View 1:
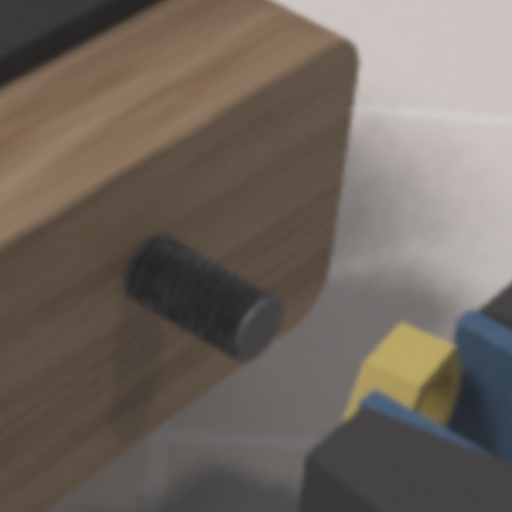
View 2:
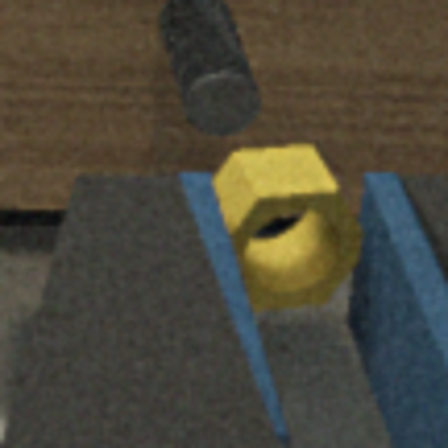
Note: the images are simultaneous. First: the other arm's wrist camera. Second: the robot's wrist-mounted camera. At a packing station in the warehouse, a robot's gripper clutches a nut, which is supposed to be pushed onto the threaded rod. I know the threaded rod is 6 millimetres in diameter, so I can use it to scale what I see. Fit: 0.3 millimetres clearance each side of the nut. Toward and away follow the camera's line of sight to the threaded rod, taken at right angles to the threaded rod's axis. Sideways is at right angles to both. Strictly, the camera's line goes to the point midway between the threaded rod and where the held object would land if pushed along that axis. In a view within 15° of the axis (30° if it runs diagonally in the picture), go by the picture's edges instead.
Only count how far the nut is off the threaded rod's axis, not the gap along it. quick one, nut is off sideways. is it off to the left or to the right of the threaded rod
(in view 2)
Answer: to the right

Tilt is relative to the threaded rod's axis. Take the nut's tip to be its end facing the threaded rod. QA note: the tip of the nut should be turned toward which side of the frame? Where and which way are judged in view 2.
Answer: Right
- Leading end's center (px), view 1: [375, 388]
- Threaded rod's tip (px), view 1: [261, 331]
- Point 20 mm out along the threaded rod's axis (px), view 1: [460, 446]
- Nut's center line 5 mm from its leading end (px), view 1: [430, 412]
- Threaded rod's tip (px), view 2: [223, 106]
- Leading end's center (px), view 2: [265, 202]
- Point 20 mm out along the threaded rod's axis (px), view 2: [285, 293]
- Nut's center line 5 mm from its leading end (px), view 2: [292, 250]
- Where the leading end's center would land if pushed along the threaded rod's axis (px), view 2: [233, 106]
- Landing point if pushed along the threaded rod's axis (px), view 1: [267, 326]
